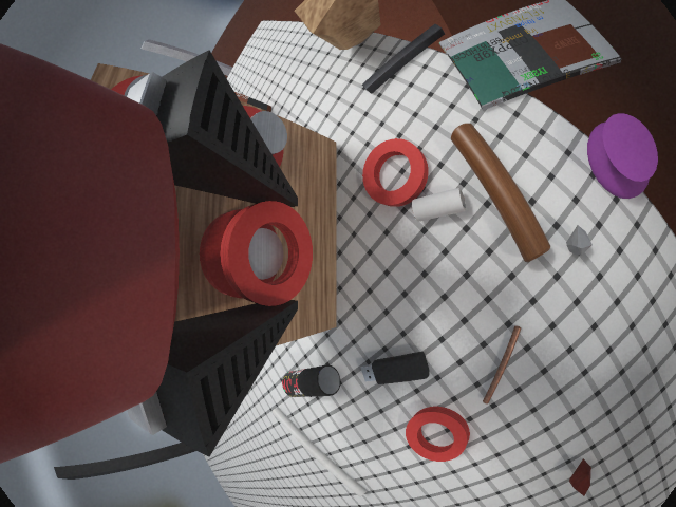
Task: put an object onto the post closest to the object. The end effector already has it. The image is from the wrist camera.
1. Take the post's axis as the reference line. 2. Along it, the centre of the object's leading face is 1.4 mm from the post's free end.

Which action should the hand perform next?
It's lined up and straight, so push it straight on.
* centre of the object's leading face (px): (265, 253)
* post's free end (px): (263, 253)
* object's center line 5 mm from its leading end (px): (271, 253)
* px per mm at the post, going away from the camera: 1.8
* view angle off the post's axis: 34 degrees
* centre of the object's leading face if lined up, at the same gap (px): (265, 253)
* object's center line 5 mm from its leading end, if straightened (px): (271, 253)
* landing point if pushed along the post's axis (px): (263, 253)
